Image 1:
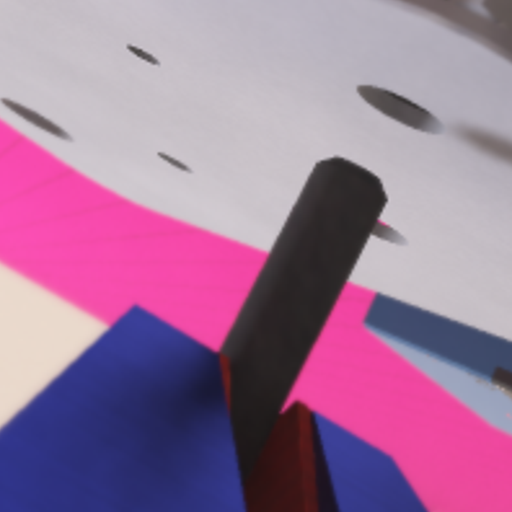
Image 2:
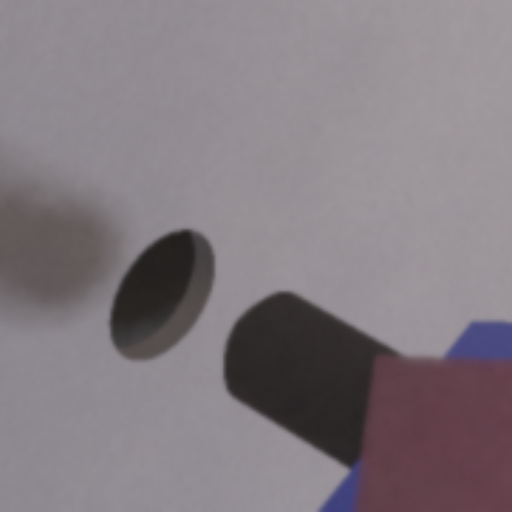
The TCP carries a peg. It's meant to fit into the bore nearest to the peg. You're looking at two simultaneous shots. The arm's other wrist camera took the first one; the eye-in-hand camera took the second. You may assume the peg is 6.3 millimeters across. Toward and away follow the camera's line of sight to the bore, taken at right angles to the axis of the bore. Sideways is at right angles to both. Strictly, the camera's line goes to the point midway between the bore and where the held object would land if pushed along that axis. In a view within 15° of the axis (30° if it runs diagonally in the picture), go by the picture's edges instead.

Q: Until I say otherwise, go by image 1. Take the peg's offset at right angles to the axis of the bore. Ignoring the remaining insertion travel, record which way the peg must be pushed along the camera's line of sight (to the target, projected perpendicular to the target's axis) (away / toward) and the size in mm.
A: Toward, 0.8 mm
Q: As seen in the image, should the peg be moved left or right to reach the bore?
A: Right
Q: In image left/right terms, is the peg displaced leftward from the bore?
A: Yes
